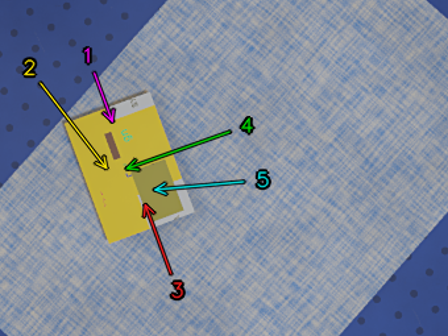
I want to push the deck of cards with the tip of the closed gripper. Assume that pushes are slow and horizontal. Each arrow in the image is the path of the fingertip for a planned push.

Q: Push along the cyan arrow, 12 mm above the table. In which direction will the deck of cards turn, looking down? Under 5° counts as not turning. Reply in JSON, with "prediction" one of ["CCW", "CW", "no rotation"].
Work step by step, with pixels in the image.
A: The push goes from (243, 181) to (155, 189).
In the image, it goes mostly left.
The center of mass is at (130, 167).
The push's line passes below the center of mass.
Pushing left, below the center of mass, turns it clockwise.
Answer: {"prediction": "CW"}
